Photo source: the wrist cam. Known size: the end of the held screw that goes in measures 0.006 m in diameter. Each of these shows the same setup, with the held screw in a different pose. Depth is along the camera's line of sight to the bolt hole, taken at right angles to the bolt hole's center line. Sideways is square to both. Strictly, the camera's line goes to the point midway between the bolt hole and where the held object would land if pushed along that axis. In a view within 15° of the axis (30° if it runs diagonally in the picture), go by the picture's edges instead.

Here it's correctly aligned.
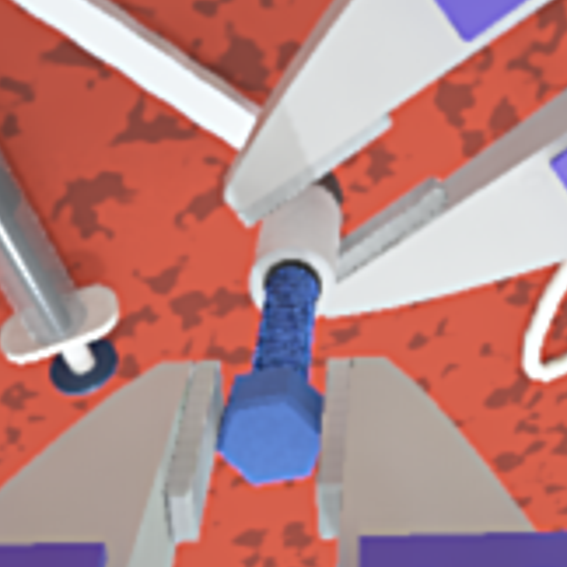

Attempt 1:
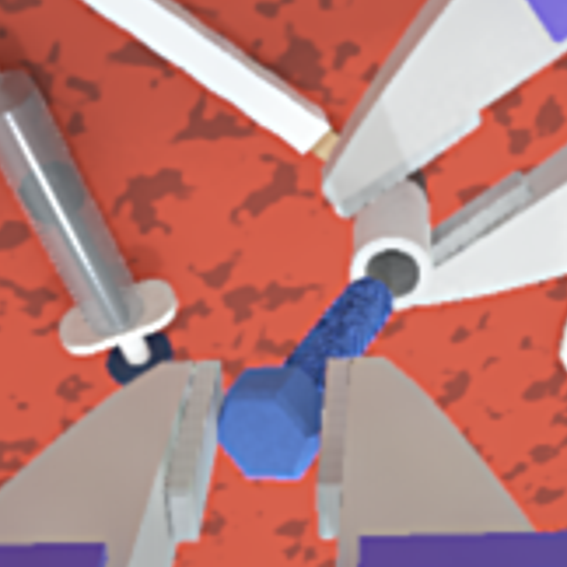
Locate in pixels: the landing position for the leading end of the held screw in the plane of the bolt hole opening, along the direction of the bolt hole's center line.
(371, 259)

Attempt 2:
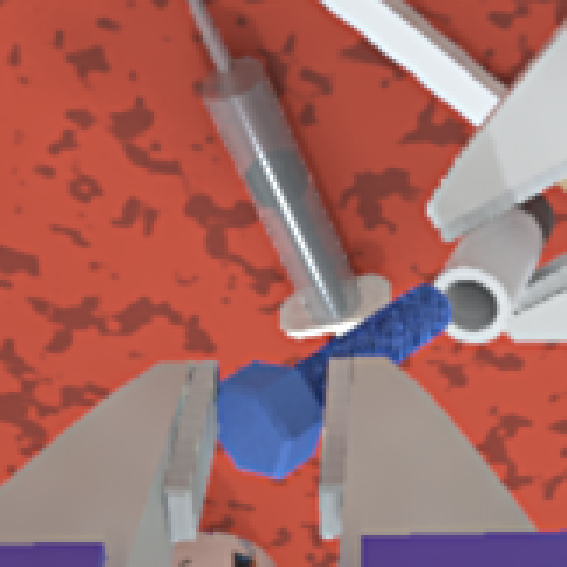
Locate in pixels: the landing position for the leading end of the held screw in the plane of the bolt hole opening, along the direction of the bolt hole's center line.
(449, 277)

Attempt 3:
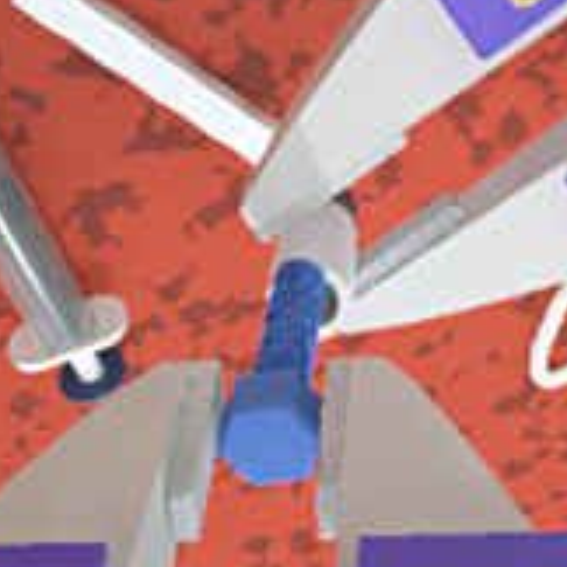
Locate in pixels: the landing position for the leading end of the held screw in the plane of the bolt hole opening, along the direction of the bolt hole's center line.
(300, 278)

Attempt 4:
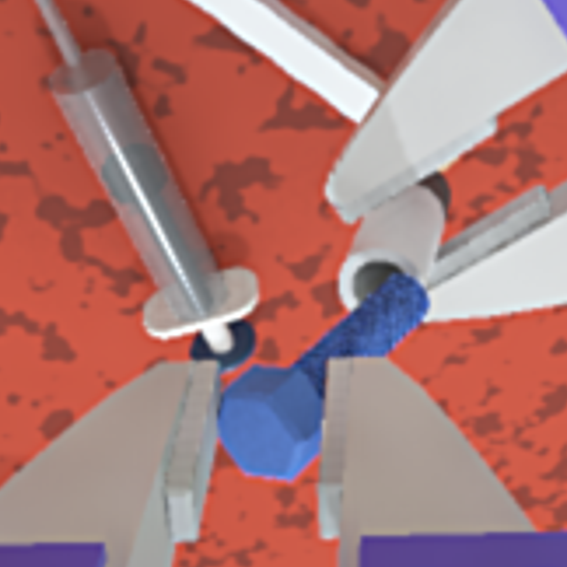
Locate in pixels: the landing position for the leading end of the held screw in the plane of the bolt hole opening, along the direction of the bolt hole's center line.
(409, 292)

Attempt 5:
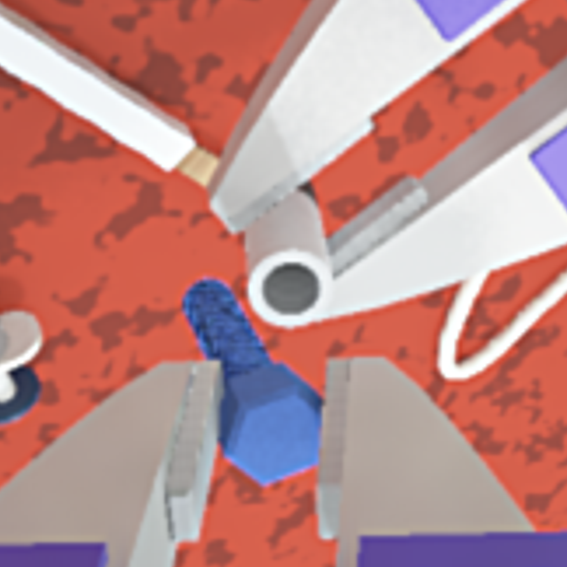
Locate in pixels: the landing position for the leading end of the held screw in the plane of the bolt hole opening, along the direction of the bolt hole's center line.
(207, 293)

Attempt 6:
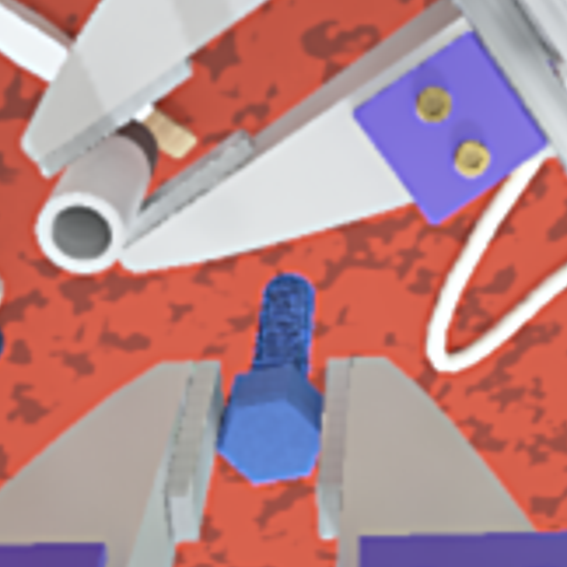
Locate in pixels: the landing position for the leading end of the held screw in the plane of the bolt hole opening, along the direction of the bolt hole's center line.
(290, 290)

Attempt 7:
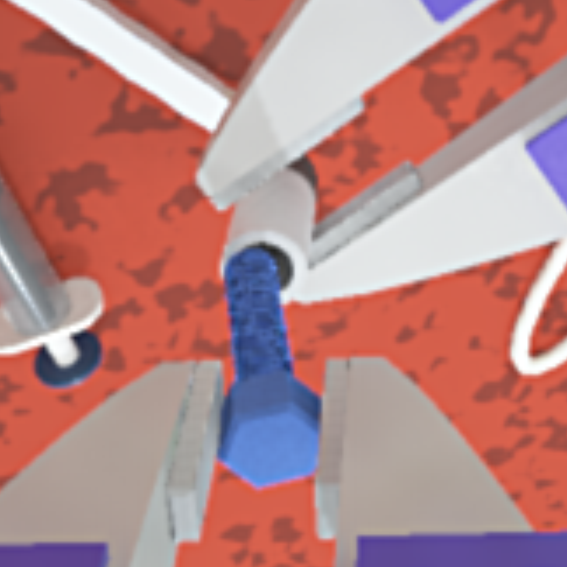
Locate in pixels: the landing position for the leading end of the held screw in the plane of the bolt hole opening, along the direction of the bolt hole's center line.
(250, 267)
